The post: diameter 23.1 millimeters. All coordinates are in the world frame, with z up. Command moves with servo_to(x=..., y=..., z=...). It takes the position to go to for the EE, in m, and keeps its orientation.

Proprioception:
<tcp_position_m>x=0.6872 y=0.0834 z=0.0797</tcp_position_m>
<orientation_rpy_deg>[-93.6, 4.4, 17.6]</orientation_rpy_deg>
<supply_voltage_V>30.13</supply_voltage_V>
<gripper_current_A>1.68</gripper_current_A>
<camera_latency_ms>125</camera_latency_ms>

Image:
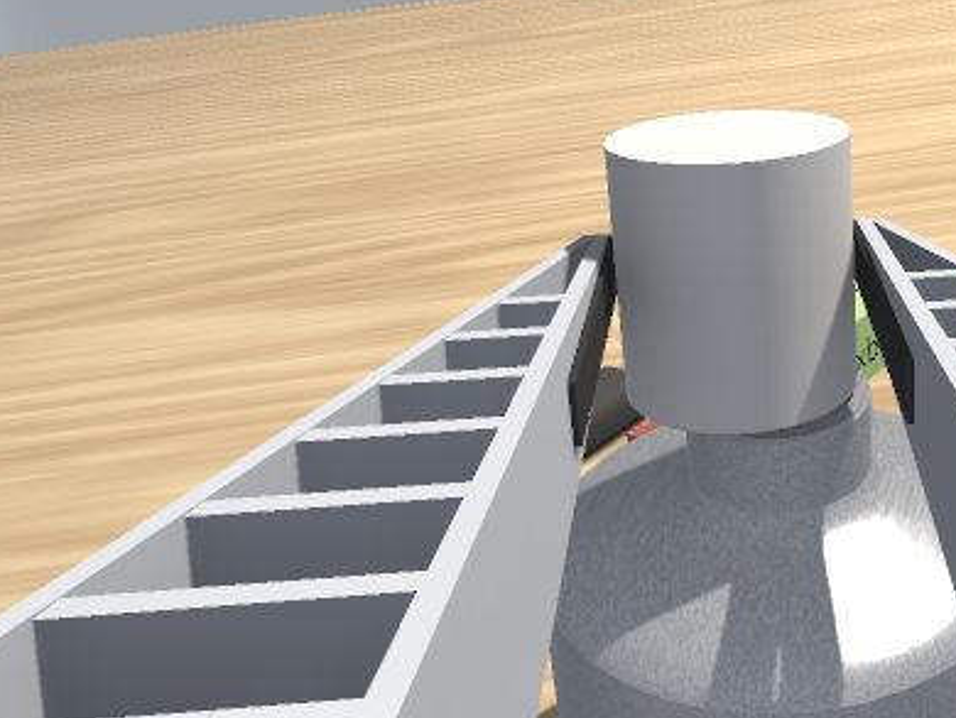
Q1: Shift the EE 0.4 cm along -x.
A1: servo_to(x=0.6832, y=0.0834, z=0.0797)
